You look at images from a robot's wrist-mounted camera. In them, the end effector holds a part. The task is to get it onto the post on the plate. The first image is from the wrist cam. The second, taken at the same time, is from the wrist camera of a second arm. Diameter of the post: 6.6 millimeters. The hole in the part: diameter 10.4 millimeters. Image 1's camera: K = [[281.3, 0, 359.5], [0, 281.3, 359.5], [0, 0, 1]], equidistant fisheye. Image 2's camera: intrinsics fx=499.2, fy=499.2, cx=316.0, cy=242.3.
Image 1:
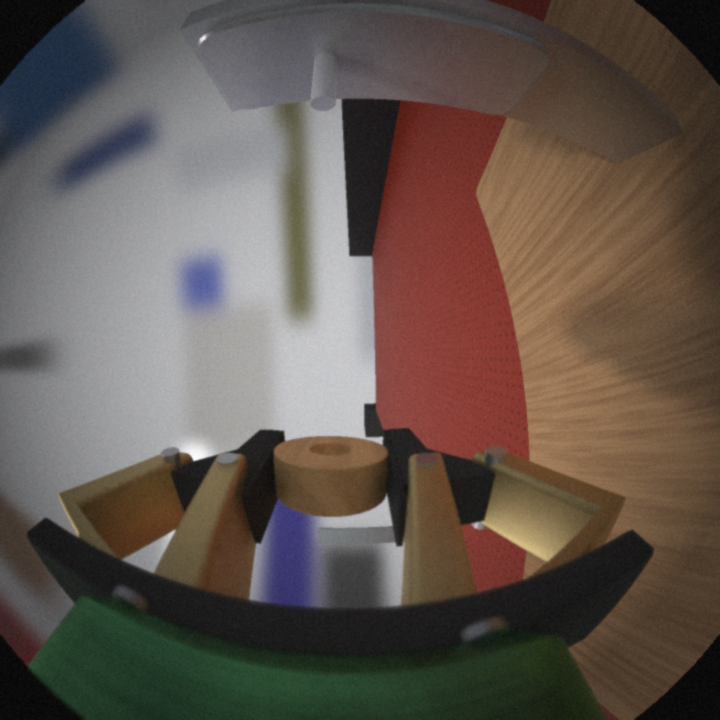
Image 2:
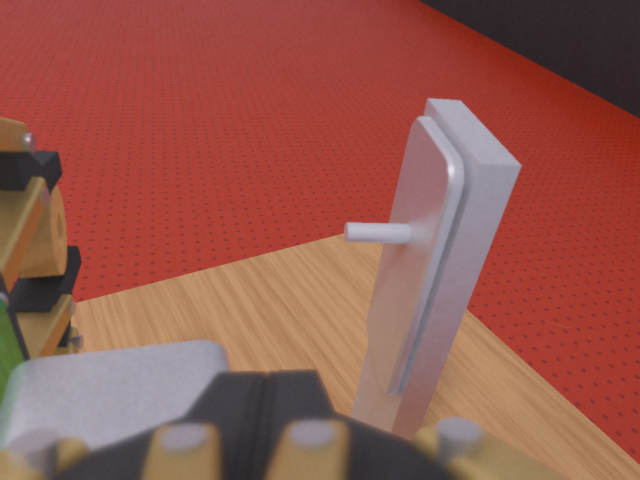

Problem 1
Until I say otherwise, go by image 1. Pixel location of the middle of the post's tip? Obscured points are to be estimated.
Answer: (323, 103)
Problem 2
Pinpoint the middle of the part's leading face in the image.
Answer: (331, 448)
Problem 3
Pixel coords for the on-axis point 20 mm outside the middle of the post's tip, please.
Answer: (320, 161)
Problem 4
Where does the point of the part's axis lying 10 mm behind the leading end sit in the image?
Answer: (331, 486)
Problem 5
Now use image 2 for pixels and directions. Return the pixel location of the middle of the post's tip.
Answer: (346, 232)
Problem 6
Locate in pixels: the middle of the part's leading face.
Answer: (60, 230)
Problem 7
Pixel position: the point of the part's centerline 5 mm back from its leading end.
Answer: (41, 230)
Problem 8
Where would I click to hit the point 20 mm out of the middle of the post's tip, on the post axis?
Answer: (285, 230)
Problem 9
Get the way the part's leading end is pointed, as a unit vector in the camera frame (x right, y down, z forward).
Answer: [0.94, -0.06, 0.33]
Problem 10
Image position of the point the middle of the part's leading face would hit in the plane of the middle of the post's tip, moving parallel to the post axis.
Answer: (346, 236)
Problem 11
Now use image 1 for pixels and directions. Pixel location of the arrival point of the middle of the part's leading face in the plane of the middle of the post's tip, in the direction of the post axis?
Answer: (326, 101)
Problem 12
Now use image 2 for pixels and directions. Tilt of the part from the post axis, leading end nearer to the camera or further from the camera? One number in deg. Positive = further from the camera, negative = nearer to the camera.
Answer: 10
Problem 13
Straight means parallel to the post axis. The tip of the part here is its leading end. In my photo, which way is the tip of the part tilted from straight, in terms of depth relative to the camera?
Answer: Away from the camera
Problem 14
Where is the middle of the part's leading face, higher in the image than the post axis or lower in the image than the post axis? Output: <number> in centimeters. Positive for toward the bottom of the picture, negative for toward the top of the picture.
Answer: 0.13
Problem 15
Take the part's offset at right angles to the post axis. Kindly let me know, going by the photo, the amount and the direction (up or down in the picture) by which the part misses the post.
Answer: Down, 1.3 mm
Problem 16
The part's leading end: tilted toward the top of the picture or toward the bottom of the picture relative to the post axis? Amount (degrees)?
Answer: Up, 4°
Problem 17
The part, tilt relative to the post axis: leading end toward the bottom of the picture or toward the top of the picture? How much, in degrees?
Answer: Up, 4°
